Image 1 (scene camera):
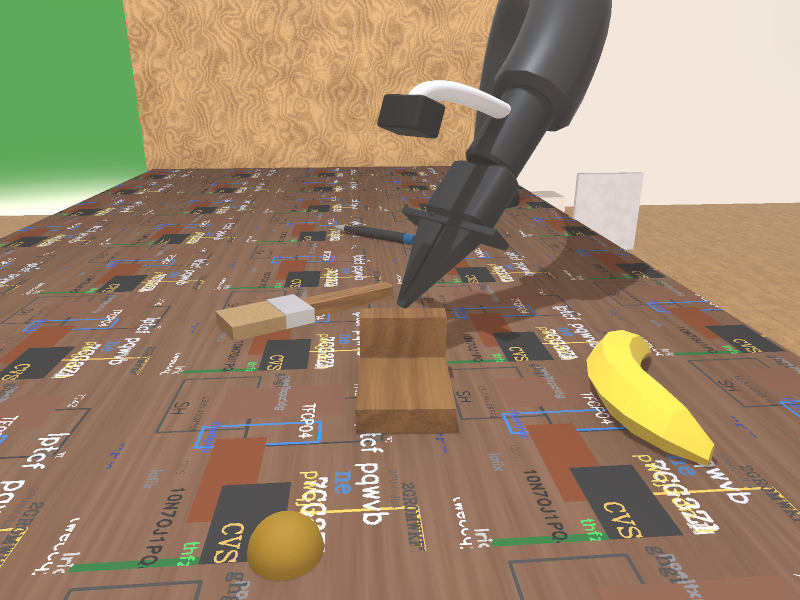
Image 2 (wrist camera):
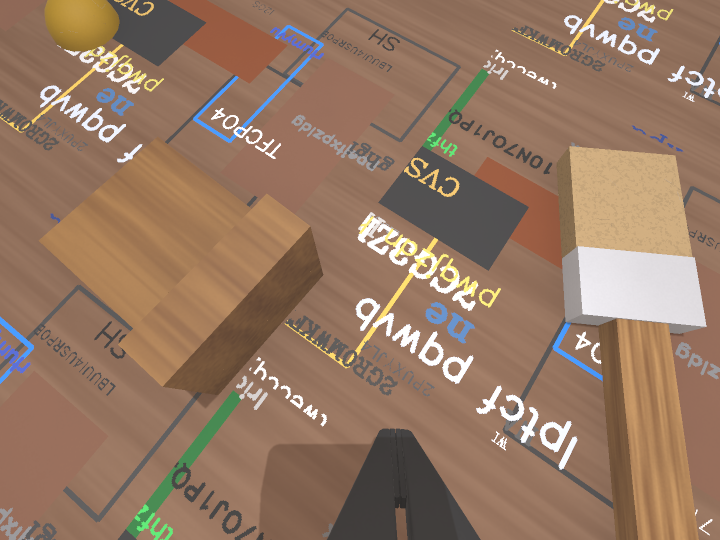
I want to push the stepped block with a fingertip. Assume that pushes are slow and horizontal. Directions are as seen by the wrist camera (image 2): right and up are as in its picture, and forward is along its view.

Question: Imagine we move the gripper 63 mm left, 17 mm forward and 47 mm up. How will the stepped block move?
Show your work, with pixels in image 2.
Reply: The push goes from (394, 433) to (200, 272).
In image 2, it goes mostly left.
The center of mass is at (197, 267). Projected to the push's height, it's at (185, 256).
The push's line passes through the center of mass.
Pushing left, through the center of mass, slides it with almost no turn.
Answer: It slides along with almost no turn.

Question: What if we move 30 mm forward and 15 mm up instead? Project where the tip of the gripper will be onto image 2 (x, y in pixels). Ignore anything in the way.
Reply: (387, 359)

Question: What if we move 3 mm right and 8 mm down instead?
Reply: (404, 459)
